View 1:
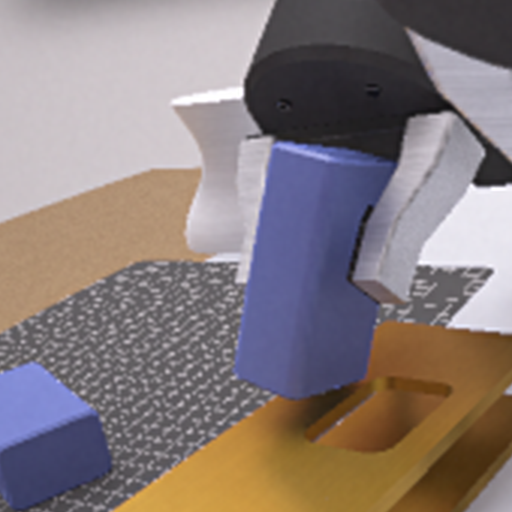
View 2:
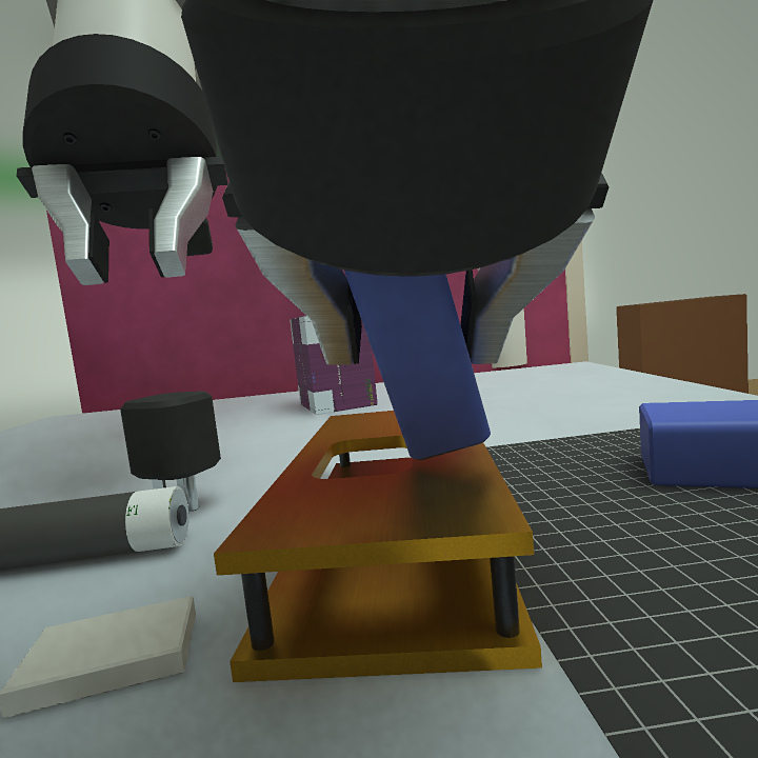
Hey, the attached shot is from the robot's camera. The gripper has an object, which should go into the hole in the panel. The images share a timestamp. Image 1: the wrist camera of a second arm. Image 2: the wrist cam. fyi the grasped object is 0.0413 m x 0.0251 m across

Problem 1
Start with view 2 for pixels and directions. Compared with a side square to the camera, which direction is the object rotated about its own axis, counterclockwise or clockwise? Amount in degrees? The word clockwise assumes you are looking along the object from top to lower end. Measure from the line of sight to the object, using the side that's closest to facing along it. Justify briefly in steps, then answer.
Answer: Across its lower end, its midline runs from (411, 431) to (478, 412)
Square to the camera, that would run from (411, 432) to (478, 412)
So it's rolled about 2° clockwise
Answer: clockwise, 2 degrees
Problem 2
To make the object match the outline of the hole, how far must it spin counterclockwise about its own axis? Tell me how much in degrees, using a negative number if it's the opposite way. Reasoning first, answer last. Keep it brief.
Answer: Across its lower end, its midline runs from (411, 431) to (478, 412)
Matched to the hole, that would run from (411, 431) to (478, 412)
So it's rolled about 0°
Answer: 0
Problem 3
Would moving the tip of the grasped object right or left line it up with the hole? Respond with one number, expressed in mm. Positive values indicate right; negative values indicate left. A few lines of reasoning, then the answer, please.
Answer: Lower end at (444, 422), hole at (367, 454)
Gap along the axis ≈ 8.1 mm
Pushed straight in, it lands at (446, 446)
Its miss has a component of 80.3 px right
Scale that way ≈ 3.01 px/mm
Offset = 80.3 / 3.01 = 26.7 mm
Answer: -26.7
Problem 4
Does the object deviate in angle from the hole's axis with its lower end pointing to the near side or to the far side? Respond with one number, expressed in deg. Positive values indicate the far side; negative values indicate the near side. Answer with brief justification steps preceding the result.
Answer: If it were straight, the object would be seen about 78° from end-on
It's seen about 63° from end-on
Its top leans 78 - 63 = 15° to the near side, so its lower end points to the far side
Answer: 15
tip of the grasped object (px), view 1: (301, 378)
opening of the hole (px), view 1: (381, 411)
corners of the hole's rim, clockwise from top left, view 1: (294, 439), (378, 374), (461, 385), (383, 456)
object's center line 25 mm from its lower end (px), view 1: (314, 299)
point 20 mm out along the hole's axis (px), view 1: (371, 348)
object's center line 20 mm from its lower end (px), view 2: (427, 368)
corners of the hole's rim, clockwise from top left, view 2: (333, 441), (412, 434), (412, 472), (307, 480)
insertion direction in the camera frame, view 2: [0.10, 0.99, 0.12]
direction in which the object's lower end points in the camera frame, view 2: [0.32, 0.89, 0.34]
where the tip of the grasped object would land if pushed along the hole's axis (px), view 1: (305, 402)
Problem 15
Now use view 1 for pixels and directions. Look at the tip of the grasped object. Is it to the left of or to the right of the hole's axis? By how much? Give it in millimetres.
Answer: left, 22.1 mm
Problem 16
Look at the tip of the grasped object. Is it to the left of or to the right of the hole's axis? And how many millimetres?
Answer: left, 22.1 mm
